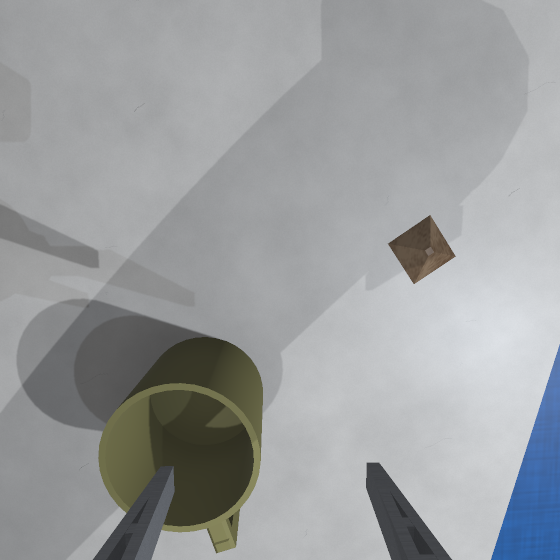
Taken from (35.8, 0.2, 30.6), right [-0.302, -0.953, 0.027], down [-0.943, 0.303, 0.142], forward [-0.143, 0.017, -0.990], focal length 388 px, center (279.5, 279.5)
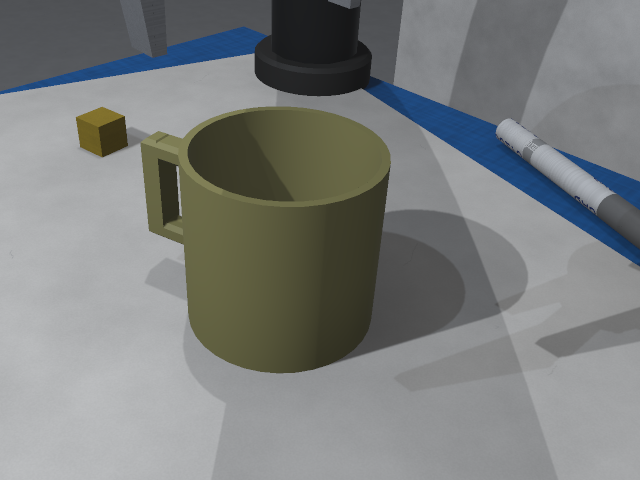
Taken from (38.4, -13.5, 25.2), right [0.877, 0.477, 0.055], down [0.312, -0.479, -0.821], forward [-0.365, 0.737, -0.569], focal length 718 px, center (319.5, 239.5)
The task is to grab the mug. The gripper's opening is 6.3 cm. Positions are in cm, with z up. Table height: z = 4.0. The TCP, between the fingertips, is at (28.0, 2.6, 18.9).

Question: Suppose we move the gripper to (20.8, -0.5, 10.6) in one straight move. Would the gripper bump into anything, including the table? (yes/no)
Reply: no

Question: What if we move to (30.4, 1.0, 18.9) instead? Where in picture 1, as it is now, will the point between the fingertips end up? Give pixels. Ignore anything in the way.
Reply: (296, 395)

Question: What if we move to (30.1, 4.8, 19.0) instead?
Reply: (184, 443)

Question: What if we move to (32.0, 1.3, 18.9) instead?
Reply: (274, 353)

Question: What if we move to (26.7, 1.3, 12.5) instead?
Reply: (305, 409)
